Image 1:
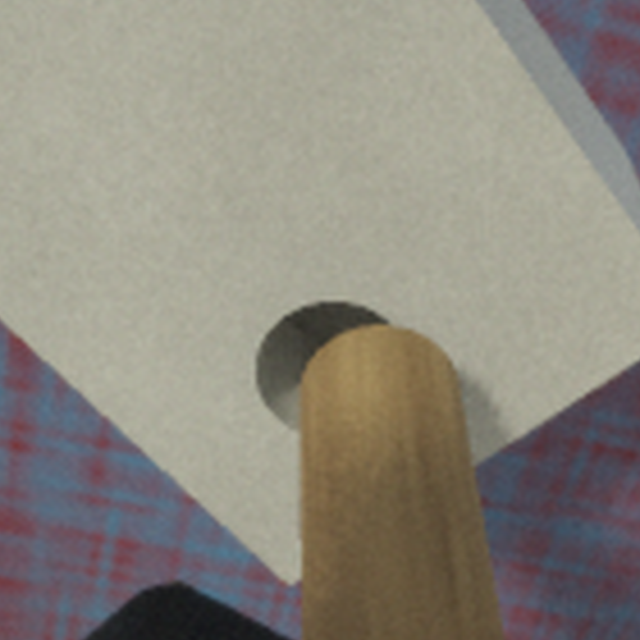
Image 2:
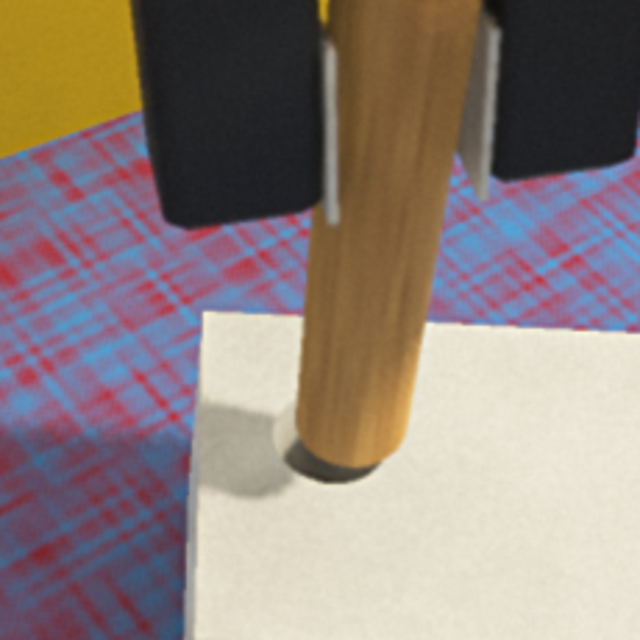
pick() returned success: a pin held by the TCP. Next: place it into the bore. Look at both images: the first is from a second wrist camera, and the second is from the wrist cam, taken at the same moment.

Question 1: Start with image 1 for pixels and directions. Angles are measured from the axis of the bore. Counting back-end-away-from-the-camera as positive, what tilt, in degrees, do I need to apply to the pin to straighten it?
-2.3 degrees

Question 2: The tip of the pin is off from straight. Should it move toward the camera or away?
away

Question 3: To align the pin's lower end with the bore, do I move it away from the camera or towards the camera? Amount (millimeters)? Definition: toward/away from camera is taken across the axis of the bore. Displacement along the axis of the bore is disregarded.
3.5 mm away

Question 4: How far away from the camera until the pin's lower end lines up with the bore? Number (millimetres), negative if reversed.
+3.5

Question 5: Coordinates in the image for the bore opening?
(334, 373)

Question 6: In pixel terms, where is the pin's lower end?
(379, 395)

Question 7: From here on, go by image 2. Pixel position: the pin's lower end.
(351, 420)

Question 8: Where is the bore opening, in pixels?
(331, 436)

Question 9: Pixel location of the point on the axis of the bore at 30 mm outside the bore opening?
(370, 234)

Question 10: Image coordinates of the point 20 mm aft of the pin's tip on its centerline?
(369, 281)

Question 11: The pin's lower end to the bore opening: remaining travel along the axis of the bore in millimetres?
9.1 mm

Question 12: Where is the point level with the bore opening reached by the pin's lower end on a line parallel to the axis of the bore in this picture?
(340, 474)

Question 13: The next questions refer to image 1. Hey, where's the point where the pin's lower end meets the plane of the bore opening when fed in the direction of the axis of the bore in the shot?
(377, 331)

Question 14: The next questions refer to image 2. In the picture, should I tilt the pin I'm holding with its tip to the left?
Yes
